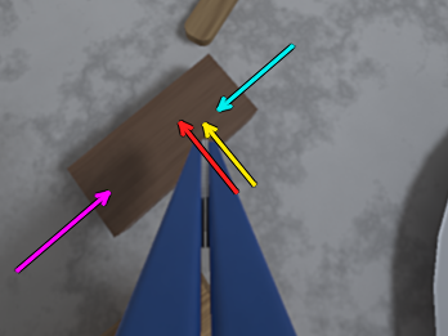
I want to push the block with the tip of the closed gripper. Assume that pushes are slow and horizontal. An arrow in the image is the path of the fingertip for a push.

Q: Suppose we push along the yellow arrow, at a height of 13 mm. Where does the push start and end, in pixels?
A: From [254, 184] to [205, 124]

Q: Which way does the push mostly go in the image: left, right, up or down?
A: up

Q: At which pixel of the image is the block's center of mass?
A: [168, 141]

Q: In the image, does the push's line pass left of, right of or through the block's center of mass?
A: Right of it

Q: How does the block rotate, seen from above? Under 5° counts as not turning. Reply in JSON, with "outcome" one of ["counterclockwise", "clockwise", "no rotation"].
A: {"outcome": "counterclockwise"}
